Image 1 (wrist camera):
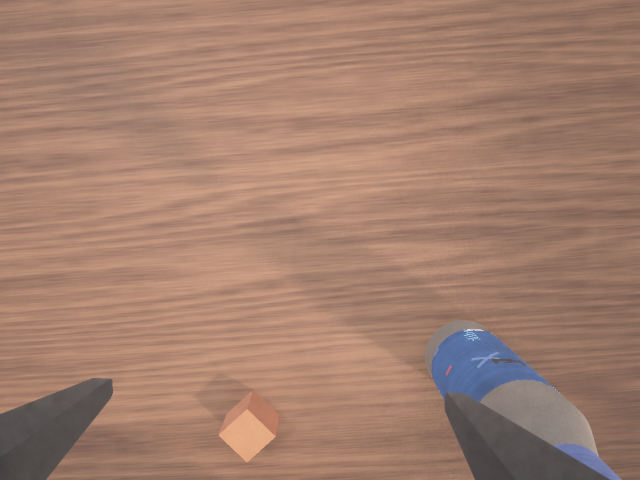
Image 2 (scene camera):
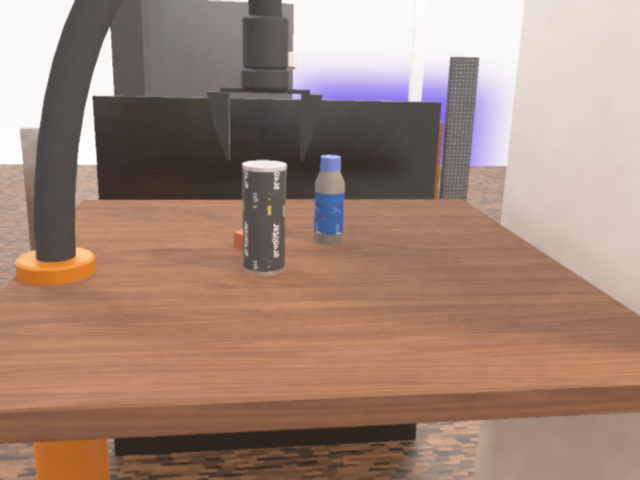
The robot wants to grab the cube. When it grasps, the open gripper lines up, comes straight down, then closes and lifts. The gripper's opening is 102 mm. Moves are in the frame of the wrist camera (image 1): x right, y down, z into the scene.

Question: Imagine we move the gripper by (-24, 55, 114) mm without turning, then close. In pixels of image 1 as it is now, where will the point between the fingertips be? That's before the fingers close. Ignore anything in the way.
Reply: (255, 419)

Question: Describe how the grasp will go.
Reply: It's held firmly, and lifts cleanly.
